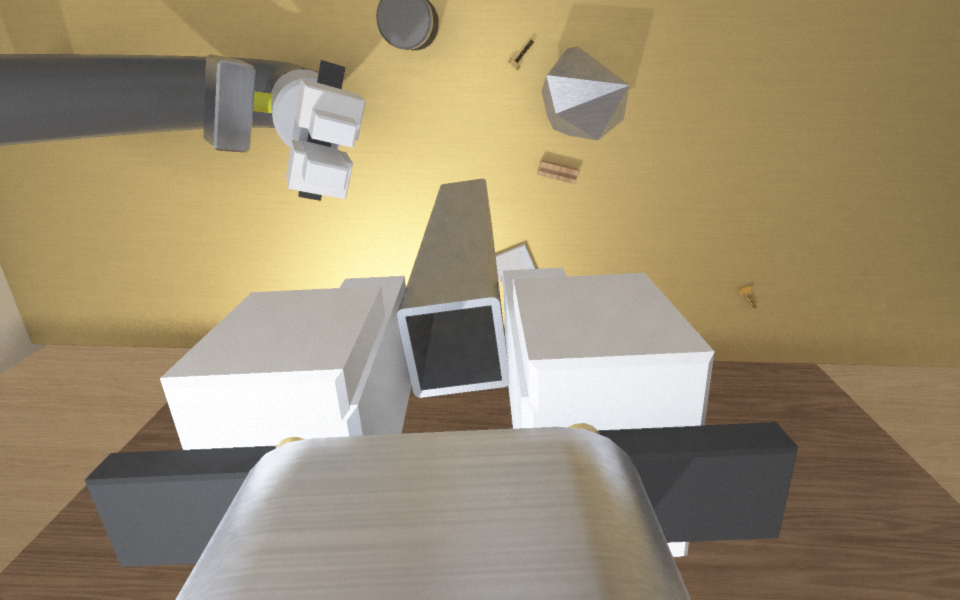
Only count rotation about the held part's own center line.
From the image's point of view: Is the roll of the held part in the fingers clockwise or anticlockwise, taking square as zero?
Anticlockwise
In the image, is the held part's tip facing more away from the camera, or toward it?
Away
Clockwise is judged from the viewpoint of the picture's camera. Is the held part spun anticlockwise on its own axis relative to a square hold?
Yes
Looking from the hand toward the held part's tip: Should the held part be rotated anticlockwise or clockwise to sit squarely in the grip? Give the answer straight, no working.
Clockwise
